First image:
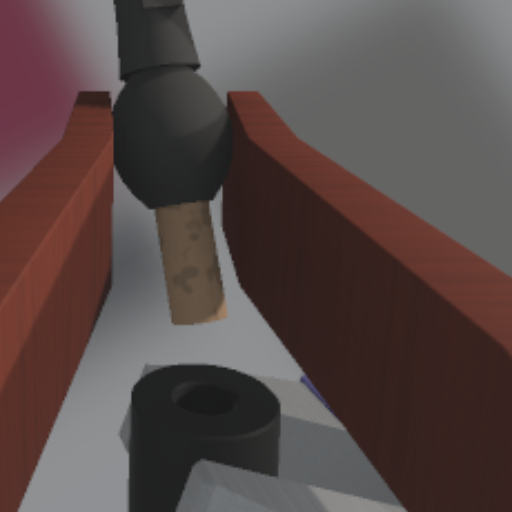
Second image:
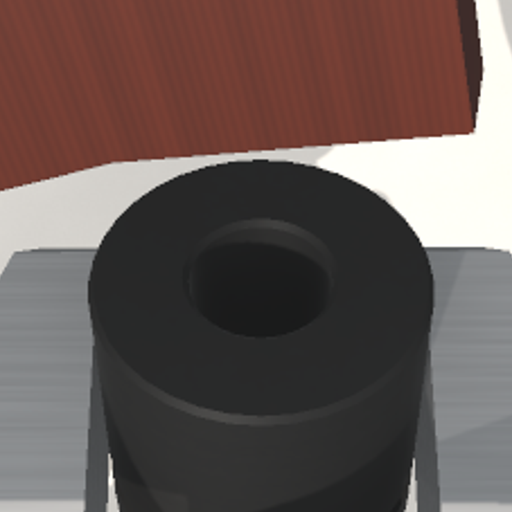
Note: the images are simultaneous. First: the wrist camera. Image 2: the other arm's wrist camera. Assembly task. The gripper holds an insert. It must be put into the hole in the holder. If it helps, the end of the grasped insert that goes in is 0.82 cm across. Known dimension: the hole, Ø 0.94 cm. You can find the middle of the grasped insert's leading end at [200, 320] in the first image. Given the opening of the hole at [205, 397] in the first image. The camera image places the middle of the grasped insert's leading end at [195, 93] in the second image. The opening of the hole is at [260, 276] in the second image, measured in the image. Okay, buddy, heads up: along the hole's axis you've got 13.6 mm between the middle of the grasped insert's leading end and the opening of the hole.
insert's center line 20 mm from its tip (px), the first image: [177, 182]
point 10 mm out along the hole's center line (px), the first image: [207, 332]
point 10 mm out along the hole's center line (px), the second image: [259, 167]
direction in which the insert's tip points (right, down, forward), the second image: [-0.32, 0.74, 0.59]
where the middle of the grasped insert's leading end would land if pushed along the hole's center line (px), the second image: [203, 245]
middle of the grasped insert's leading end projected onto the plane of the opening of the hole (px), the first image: [196, 411]

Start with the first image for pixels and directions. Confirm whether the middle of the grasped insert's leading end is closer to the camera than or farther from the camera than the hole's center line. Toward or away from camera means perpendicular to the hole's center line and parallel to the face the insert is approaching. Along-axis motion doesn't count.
closer

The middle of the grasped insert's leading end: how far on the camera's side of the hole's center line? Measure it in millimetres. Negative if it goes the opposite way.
4

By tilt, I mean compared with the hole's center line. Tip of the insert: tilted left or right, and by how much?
Right by 11.8°

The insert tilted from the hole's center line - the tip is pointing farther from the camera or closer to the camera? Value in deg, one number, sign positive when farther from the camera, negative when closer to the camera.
-17.2
